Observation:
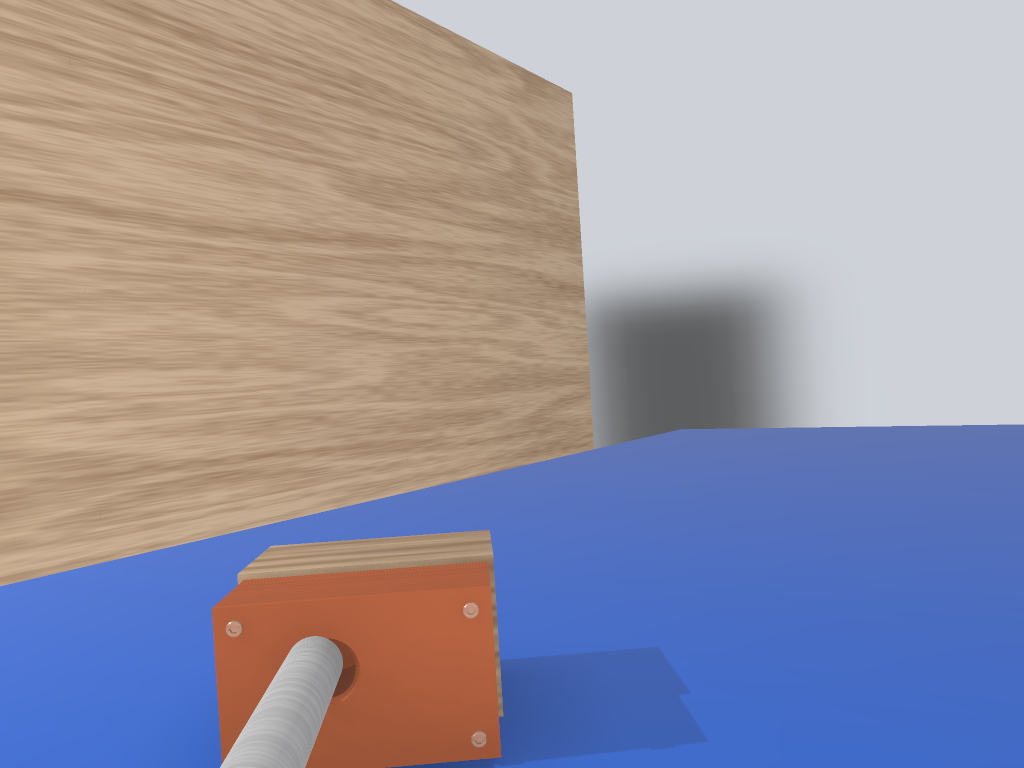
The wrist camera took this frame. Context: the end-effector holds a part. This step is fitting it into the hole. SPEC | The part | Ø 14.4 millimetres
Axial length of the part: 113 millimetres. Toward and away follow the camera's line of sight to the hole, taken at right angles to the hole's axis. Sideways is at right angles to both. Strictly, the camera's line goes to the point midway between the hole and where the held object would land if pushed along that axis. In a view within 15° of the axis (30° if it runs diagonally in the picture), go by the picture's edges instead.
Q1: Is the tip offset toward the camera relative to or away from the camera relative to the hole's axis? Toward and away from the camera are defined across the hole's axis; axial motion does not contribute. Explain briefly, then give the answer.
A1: Tip at (314, 664), hole at (326, 672)
Gap along the axis ≈ 0.3 mm
Pushed straight in, it lands at (315, 663)
Its miss has a component of 2.9 px toward the camera
Scale that way ≈ 3.9 px/mm
Offset = 2.9 / 3.9 = 0.7 mm
Answer: Toward
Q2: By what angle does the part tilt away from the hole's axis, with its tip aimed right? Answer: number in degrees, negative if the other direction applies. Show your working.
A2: Tip at (314, 664)
50 mm back along its center line: (270, 755)
If it were straight, that would be at (265, 756)
The difference has a component of 4.2 px right
At about 5.14 px/mm, that's 4.2 / 5.14 = 0.8 mm
Its back end leans asin(0.8 / 50) = 1° that way, so its tip points left
Answer: -1
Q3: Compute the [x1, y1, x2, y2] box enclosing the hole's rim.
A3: [297, 643, 354, 700]
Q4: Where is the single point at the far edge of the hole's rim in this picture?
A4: (313, 697)
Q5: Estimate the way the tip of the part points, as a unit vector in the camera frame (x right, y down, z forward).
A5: [-0.07, 0.00, 1.00]
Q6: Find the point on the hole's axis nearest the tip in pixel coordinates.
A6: (326, 672)
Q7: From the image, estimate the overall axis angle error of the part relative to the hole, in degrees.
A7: 1
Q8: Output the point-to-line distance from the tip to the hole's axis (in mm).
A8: 3.7
